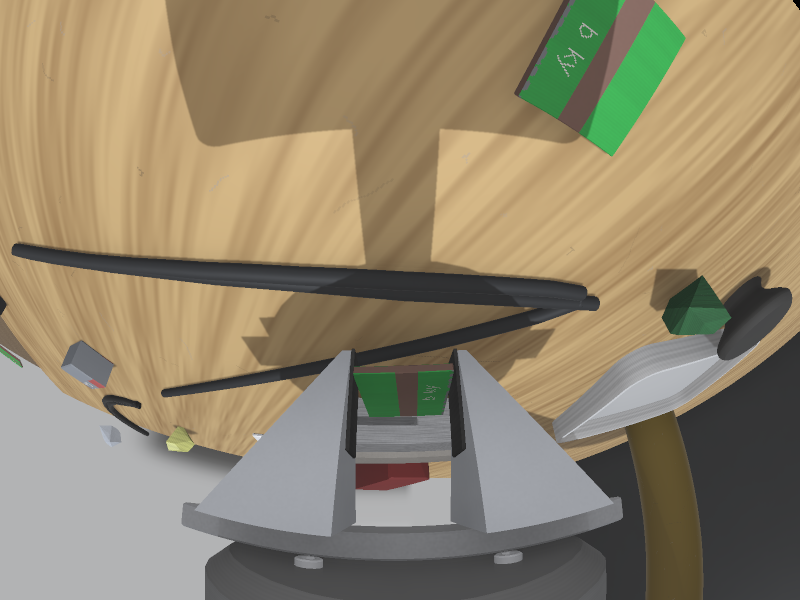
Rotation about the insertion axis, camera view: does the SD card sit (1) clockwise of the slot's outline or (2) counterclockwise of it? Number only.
1
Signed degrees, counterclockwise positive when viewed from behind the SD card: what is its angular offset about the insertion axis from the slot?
-2
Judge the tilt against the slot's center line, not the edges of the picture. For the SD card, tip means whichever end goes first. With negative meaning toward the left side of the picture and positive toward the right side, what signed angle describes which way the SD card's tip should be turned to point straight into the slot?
-9°
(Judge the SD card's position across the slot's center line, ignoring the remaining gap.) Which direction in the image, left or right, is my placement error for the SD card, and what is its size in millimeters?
Right, 6 mm
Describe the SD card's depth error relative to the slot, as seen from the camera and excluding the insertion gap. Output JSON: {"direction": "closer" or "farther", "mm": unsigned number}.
{"direction": "closer", "mm": 4}
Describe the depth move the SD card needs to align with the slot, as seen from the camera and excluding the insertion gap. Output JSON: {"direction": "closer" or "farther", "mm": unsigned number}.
{"direction": "farther", "mm": 4}
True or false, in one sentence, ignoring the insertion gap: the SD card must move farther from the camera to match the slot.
True, it must move farther from the camera.
